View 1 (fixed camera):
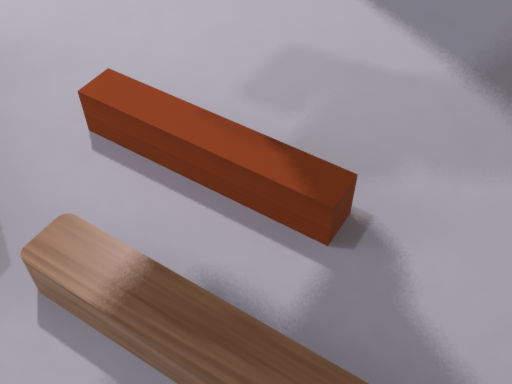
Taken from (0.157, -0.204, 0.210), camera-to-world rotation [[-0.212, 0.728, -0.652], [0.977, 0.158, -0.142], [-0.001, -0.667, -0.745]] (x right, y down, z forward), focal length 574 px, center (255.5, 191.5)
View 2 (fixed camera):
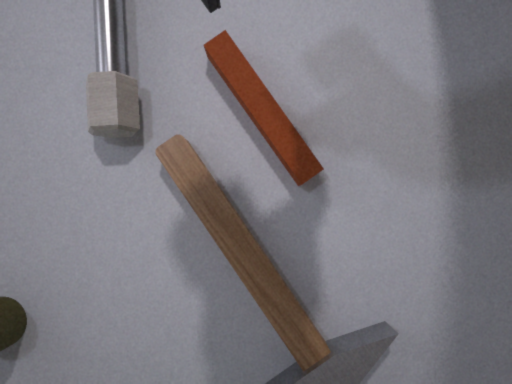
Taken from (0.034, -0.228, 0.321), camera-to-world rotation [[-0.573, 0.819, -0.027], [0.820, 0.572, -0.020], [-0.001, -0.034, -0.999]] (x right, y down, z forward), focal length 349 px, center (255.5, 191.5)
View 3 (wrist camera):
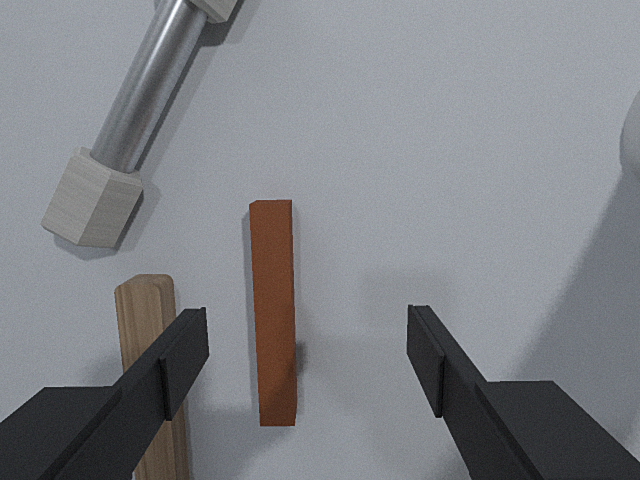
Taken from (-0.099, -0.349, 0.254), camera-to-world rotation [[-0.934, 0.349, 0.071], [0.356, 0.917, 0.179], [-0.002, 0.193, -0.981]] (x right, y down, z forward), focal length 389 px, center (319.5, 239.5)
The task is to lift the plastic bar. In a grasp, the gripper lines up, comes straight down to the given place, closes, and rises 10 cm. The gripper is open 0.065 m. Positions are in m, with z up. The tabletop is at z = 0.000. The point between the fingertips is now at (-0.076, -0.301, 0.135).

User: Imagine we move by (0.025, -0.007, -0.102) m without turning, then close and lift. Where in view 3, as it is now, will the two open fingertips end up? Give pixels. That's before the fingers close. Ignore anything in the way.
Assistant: (213, 260) and (324, 259)

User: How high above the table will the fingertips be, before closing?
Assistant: 0.032 m

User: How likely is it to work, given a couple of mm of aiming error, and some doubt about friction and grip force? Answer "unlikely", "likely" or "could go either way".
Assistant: unlikely
